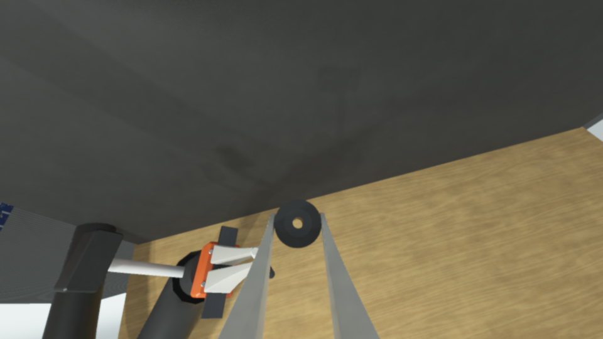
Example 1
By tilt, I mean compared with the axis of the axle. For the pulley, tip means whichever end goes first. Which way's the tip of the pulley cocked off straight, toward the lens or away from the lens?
Away
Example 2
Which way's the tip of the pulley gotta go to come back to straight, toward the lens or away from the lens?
Toward
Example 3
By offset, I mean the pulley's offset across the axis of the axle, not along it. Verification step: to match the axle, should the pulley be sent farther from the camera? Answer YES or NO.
NO
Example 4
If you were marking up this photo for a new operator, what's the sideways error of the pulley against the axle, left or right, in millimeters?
Right, 35 mm
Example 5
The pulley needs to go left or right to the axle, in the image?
Left
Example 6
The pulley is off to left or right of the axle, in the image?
Right
